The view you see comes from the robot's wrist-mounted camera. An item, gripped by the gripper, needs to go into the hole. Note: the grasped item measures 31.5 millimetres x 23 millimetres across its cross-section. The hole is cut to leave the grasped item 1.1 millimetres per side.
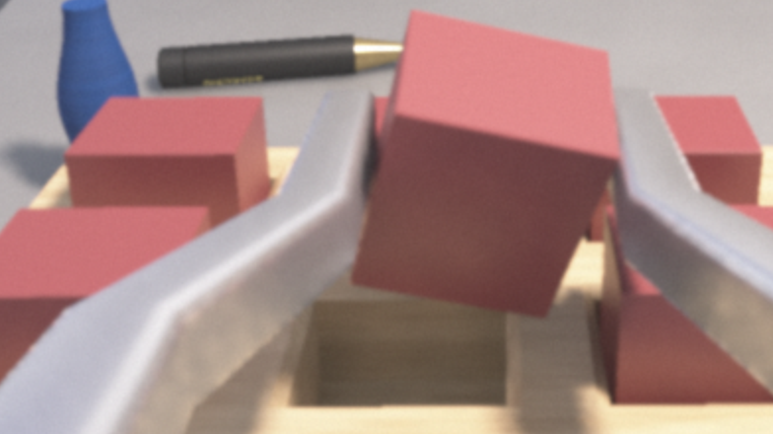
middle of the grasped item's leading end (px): (452, 244)
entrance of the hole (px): (404, 339)
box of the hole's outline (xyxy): [284, 289, 508, 398]
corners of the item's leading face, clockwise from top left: (368, 174), (542, 208), (545, 320), (348, 285)
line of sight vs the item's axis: 40 degrees
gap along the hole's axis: 12.8 mm
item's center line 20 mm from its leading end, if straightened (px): (450, 137)
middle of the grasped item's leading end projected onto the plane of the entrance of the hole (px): (454, 308)

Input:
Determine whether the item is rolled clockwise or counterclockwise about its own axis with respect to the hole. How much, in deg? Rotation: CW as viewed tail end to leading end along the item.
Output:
0 degrees

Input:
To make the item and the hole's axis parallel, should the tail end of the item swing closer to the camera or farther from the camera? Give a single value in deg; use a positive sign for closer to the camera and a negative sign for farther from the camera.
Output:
-17

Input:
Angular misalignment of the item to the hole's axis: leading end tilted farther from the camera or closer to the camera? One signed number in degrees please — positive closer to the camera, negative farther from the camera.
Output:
-17

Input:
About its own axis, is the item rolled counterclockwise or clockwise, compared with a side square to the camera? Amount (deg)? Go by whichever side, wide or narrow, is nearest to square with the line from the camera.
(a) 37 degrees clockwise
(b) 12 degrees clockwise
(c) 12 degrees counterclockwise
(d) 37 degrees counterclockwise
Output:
c

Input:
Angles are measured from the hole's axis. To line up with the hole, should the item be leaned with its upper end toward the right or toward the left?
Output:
Its upper end should be leaned toward the left.

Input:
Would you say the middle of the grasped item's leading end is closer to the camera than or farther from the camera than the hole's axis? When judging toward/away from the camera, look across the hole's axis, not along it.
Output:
farther

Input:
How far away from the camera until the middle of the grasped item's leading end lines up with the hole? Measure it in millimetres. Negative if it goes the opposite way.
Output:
-7.1
